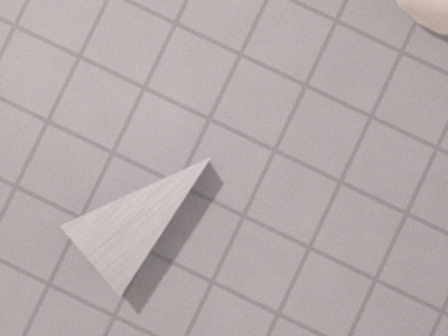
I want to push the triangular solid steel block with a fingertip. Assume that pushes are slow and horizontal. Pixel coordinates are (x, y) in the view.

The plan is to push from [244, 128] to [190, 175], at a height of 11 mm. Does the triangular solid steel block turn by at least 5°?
No.
